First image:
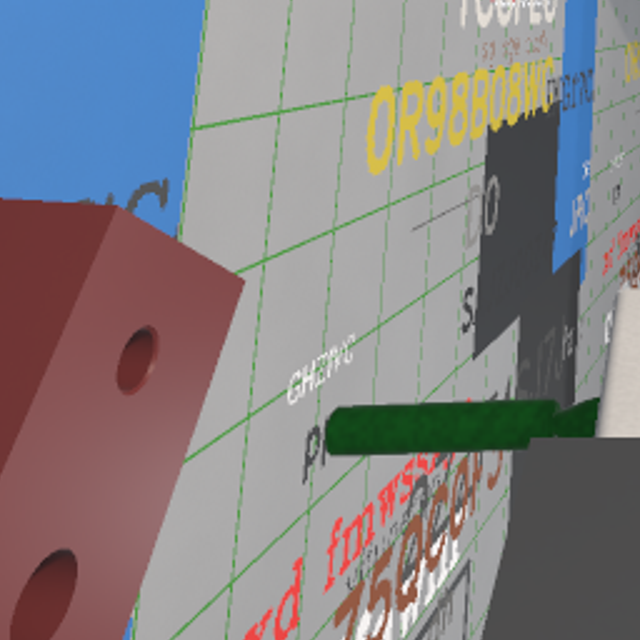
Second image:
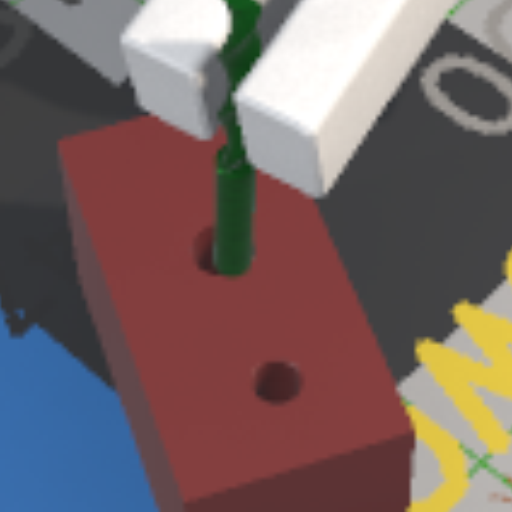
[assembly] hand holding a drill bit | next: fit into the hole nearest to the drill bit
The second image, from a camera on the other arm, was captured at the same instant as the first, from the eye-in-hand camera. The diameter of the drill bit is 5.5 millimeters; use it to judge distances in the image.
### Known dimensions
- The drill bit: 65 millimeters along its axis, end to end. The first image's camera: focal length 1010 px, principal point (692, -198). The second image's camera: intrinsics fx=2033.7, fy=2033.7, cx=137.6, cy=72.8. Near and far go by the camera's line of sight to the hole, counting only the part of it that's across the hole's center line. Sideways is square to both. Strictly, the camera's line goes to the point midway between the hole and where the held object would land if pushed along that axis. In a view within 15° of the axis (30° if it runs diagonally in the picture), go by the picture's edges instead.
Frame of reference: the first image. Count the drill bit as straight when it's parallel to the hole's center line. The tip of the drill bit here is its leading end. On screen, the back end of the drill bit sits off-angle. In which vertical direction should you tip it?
Down
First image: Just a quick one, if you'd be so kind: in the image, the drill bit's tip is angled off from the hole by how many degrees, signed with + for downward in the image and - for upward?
+6°
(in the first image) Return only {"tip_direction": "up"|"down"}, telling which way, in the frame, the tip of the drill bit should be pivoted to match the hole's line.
{"tip_direction": "up"}
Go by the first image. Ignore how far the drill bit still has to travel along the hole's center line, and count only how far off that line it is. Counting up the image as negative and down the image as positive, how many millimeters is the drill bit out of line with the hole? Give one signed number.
+5.9 mm
